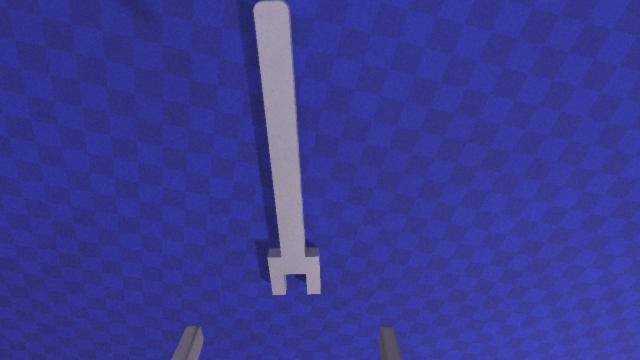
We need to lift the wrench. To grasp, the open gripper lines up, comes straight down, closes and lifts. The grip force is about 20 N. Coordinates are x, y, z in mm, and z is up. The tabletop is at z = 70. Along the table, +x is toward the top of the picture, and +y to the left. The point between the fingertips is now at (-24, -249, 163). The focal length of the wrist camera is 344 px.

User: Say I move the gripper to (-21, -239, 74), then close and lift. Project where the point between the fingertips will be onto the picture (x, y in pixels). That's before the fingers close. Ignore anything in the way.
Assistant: (285, 192)

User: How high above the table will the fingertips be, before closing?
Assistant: 4 mm

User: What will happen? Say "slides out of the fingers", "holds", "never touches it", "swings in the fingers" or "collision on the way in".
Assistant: holds

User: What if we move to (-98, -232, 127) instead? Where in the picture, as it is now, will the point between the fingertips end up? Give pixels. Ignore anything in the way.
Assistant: (271, 359)

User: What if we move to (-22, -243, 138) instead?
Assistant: (282, 277)
